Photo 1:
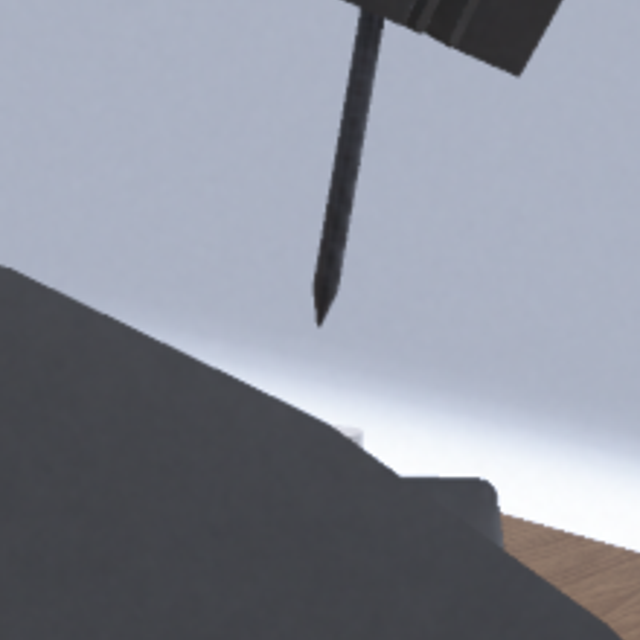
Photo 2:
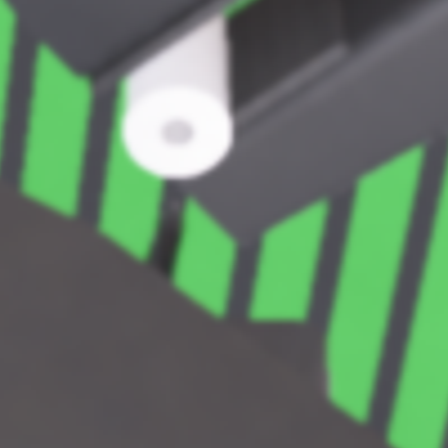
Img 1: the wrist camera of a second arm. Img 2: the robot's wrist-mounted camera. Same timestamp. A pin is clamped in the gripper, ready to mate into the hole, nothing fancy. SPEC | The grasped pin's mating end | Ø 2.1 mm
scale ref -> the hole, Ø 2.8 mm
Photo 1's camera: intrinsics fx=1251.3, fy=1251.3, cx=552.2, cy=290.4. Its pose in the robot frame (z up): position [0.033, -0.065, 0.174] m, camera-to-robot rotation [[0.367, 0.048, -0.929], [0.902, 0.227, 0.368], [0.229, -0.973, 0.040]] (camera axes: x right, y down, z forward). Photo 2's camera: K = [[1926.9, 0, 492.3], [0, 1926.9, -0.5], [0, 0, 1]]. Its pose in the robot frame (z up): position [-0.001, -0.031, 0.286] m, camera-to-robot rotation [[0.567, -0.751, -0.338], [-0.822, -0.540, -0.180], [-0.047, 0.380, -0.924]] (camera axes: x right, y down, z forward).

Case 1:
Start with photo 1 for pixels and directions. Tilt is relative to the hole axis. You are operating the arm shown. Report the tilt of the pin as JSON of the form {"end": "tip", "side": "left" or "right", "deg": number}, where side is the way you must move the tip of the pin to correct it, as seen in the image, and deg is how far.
{"end": "tip", "side": "right", "deg": 9.0}

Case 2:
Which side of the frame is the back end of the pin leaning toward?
Right

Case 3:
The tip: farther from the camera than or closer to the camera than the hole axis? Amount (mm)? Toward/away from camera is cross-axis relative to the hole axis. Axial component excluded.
0 mm

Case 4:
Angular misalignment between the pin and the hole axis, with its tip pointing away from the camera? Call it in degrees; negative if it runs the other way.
-3.0

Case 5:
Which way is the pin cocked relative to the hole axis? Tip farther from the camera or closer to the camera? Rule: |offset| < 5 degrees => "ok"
ok

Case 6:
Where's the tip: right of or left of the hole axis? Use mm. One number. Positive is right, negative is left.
0
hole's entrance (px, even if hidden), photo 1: (318, 431)
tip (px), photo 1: (318, 327)
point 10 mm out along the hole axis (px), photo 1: (319, 308)
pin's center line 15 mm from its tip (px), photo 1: (349, 146)
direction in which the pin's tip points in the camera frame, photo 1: [-0.16, 0.99, -0.04]
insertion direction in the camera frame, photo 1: [-0.02, 1.00, 0.04]
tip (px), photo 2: (177, 202)
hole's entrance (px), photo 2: (177, 132)
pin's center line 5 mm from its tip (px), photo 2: (166, 242)
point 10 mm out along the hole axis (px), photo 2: (177, 215)
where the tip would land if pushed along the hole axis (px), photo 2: (177, 133)
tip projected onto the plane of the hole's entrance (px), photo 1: (317, 431)
